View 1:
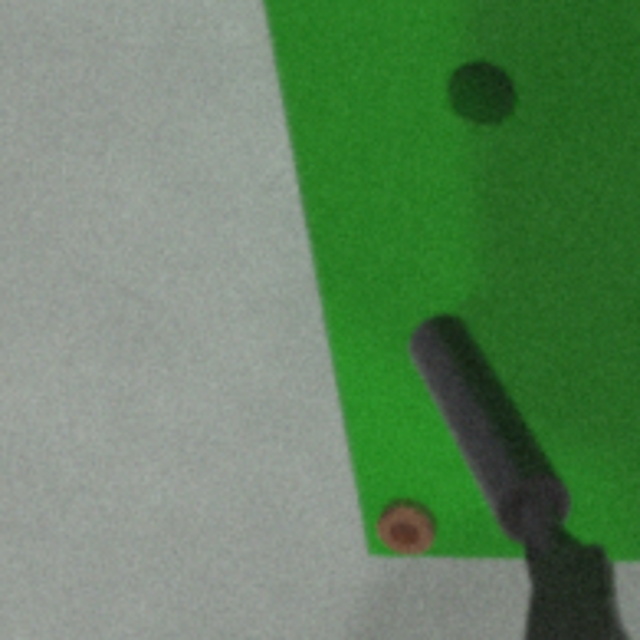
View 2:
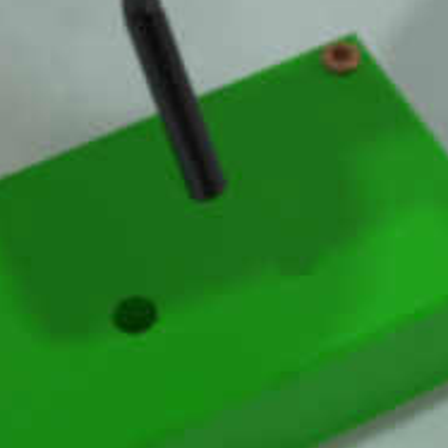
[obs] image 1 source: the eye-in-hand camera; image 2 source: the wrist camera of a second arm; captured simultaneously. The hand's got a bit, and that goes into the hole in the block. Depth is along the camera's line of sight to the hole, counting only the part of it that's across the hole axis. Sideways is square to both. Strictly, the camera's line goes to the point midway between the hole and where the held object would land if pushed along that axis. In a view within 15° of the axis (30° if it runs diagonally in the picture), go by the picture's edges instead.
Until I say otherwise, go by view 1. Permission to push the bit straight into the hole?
No. Tilt the bit's back end 24 degrees left and 17 degrees to the far side, pivoting on its leading end. Shift the bit 5.3 mm left and 11.3 mm to the near side. Then slide it straight in.
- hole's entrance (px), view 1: [481, 94]
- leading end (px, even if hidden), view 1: [438, 340]
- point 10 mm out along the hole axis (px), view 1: [456, 145]
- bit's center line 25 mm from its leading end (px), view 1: [533, 507]
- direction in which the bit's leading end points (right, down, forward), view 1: [-0.34, -0.29, 0.90]
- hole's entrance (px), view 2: [134, 314]
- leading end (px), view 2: [209, 193]
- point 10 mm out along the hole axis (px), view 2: [127, 272]
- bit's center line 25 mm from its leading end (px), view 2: [145, 19]
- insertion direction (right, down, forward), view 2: [0.01, 0.60, 0.80]
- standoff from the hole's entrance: 20.3 mm
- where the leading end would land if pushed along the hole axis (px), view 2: [218, 281]
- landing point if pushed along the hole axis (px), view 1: [489, 217]
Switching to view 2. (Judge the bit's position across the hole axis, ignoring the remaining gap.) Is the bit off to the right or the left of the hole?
It's off to the right.
